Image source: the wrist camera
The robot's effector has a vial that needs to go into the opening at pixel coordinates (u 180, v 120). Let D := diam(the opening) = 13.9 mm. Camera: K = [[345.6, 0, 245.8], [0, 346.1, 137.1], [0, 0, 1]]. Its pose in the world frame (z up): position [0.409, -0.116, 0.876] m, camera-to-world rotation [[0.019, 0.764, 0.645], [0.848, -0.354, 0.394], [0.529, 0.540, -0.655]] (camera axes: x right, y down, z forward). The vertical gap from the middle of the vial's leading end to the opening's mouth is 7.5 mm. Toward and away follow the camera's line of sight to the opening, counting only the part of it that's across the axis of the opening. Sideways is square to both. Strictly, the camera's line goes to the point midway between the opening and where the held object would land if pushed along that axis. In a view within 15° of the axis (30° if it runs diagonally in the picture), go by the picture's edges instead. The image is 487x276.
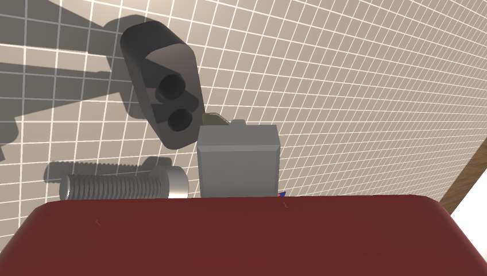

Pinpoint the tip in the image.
(204, 115)
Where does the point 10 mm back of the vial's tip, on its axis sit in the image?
(213, 122)
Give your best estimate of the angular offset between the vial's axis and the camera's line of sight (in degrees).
35
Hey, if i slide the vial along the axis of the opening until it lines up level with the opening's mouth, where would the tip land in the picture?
(197, 108)
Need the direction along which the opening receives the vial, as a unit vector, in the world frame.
[0.00, 0.00, -1.00]
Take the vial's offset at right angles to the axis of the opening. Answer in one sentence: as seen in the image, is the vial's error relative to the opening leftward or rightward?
Its error is rightward.
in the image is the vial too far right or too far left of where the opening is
too far right
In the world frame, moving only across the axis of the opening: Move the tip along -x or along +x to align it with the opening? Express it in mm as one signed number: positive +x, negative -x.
3.4
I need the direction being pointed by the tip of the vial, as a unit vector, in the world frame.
[0.14, -0.01, -0.99]
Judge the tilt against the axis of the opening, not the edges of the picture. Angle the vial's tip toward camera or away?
toward
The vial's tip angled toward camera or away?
away
